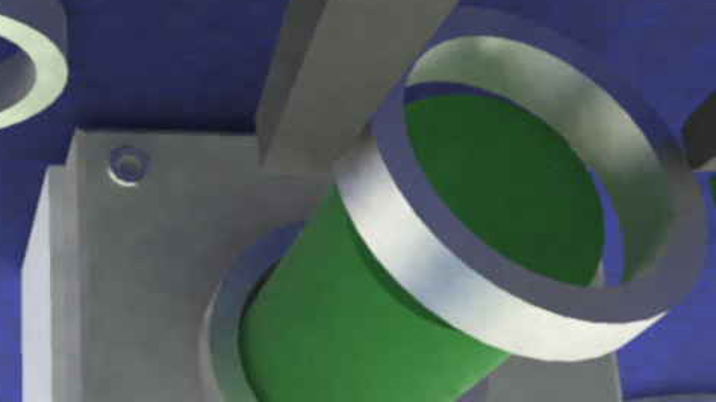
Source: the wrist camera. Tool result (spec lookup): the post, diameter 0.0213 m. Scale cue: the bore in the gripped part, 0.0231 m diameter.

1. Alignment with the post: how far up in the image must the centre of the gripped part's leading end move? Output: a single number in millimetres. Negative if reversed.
+1.0
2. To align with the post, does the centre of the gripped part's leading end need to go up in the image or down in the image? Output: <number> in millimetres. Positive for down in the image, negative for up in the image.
-1.0
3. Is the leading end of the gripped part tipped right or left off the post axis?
Left
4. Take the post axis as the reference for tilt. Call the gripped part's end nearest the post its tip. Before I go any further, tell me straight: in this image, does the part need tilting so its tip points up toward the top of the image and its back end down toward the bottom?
Yes
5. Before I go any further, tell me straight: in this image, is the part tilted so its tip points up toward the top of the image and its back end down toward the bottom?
No
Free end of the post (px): [474, 211]
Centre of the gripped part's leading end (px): [494, 198]
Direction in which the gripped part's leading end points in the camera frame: [-0.31, 0.53, 0.79]
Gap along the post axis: 5.0 mm
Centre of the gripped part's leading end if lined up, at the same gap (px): [496, 187]
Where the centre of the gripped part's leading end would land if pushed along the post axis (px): [472, 222]
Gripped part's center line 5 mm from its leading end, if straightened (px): [518, 173]
